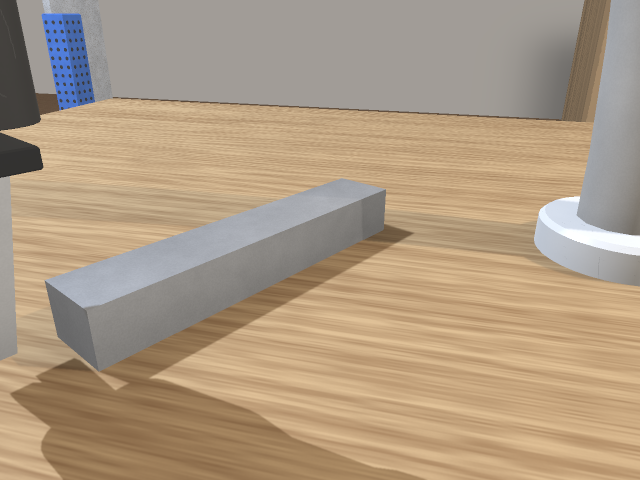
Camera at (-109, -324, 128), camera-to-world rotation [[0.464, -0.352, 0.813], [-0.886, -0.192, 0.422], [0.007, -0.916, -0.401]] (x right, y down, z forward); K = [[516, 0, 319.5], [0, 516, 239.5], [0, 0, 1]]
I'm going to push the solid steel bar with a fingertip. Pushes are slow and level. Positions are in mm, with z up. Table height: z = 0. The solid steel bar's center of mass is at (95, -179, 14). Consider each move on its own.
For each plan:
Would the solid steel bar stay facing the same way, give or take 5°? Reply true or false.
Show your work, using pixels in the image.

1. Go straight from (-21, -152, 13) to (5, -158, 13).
Center of mass: (252, 249)
Path: (12, 351) to (82, 322)
The line of the push goes through the center of mass.
That leaves almost no lever to turn it.
Answer: true

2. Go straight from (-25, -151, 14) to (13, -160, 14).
Center of mass: (252, 249)
Path: (1, 354) to (102, 312)
The line of the push goes through the center of mass.
That leaves almost no lever to turn it.
Answer: true

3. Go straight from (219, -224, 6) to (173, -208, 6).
Center of mass: (252, 249)
Path: (410, 206) to (361, 223)
Looking along the push, its line passes 1 mm left of the center of mass.
That leaves almost no lever to turn it.
Answer: true
